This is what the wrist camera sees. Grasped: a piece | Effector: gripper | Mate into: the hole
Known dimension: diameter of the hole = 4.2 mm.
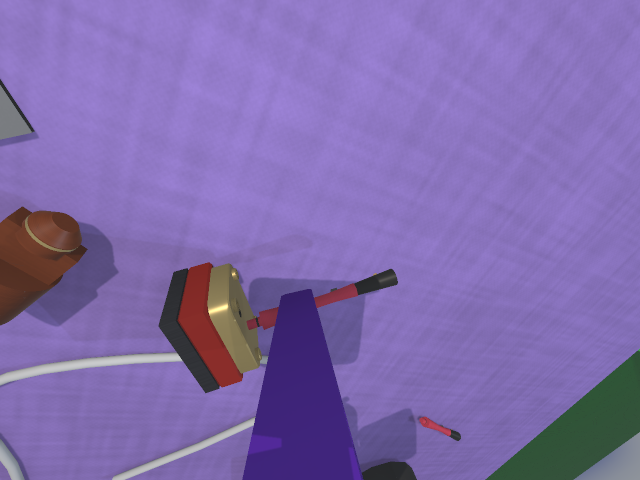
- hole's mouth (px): (239, 312)
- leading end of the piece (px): (248, 325)
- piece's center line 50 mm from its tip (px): (362, 287)
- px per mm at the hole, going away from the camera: 0.5
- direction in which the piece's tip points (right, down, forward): [-0.95, 0.29, -0.13]
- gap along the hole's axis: 1.7 mm
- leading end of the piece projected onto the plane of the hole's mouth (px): (243, 326)
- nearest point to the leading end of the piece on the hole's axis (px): (244, 311)
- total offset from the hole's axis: 5.9 mm
